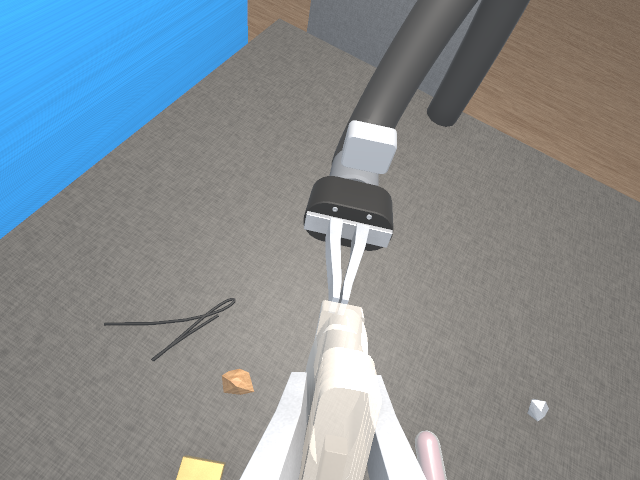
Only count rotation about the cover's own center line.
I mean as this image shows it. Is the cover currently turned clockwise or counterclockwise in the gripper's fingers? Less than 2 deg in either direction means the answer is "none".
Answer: clockwise
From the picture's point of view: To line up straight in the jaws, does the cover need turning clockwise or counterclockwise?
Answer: counterclockwise
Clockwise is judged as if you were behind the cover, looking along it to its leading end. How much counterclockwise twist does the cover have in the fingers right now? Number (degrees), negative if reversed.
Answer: -10
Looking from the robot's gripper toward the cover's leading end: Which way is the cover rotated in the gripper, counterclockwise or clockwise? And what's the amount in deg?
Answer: 10 deg clockwise
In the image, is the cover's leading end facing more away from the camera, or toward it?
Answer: away
